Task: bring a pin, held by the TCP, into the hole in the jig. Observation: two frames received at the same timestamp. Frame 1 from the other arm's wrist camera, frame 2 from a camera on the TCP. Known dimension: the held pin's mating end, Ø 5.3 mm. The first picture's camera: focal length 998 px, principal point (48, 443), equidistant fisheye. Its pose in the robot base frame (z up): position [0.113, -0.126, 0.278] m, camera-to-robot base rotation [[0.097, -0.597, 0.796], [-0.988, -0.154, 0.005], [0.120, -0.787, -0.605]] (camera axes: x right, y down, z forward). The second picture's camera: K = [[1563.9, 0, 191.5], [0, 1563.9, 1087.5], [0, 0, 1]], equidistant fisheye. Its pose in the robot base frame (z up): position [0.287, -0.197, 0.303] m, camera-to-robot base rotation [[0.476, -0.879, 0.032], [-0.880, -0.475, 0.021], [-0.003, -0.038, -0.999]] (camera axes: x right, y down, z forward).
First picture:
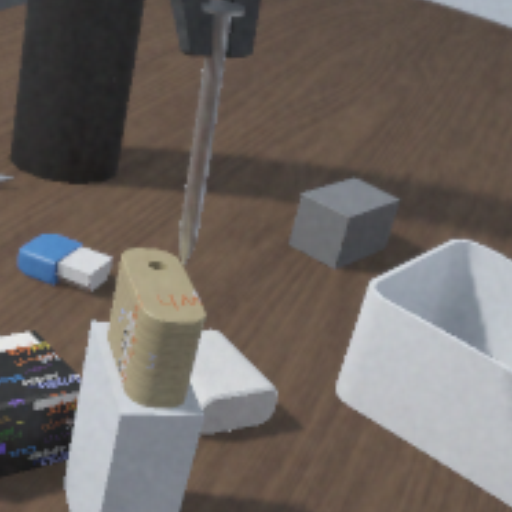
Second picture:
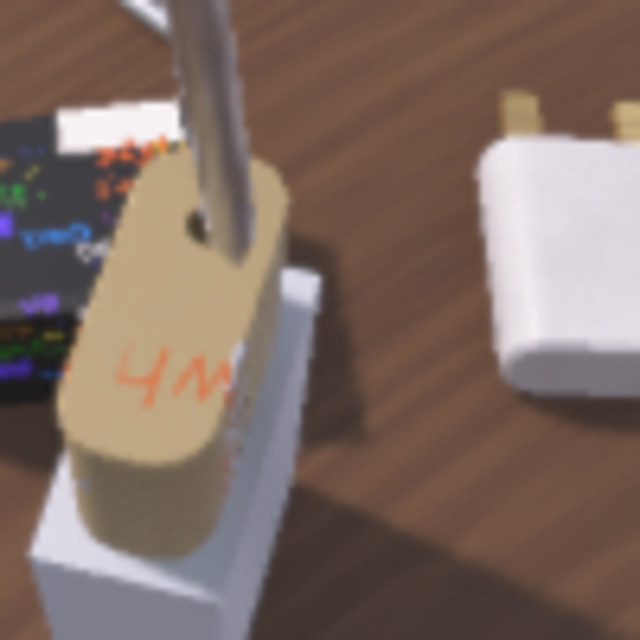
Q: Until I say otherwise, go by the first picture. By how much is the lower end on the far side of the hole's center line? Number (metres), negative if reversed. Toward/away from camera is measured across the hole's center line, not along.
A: -0.0057
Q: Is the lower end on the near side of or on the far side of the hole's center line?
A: near side
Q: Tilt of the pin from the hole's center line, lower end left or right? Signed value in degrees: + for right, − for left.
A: 3
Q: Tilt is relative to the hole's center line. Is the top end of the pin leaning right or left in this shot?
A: Left.
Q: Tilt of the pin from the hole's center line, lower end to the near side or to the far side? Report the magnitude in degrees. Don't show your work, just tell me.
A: far side, 6 deg
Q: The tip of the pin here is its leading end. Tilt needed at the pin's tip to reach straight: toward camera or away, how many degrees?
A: Toward, 6°
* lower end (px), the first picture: (183, 264)
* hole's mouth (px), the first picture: (157, 265)
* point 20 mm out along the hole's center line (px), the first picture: (169, 204)
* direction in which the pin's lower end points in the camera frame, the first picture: [-0.06, 0.74, 0.68]
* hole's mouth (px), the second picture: (210, 225)
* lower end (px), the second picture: (237, 266)
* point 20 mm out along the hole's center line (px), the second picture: (211, 123)
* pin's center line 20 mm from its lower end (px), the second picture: (223, 172)
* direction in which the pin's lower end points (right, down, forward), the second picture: [0.10, -0.02, 1.00]
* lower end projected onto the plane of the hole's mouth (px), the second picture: (236, 288)
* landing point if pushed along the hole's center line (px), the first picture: (180, 279)
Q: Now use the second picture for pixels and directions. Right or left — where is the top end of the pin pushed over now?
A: It is pushed over to the left.
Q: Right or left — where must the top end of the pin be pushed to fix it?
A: It must be pushed to the right.
